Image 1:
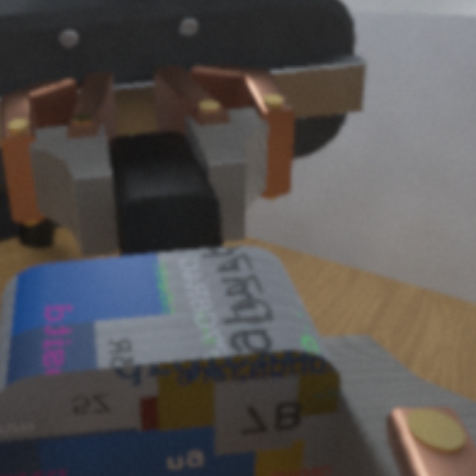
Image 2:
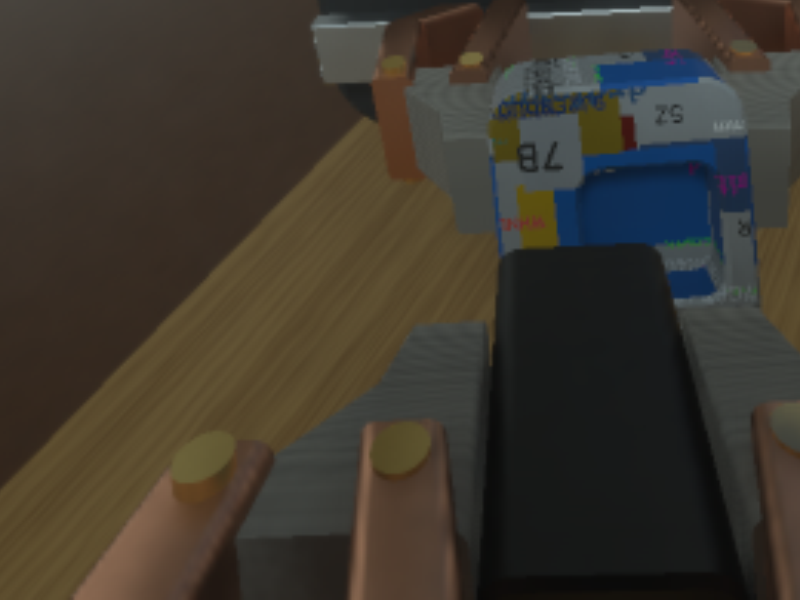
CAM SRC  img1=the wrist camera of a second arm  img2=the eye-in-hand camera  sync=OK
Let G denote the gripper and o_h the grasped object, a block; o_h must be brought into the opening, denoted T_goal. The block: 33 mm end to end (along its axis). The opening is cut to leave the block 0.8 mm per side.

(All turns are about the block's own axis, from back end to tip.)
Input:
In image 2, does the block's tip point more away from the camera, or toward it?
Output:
away
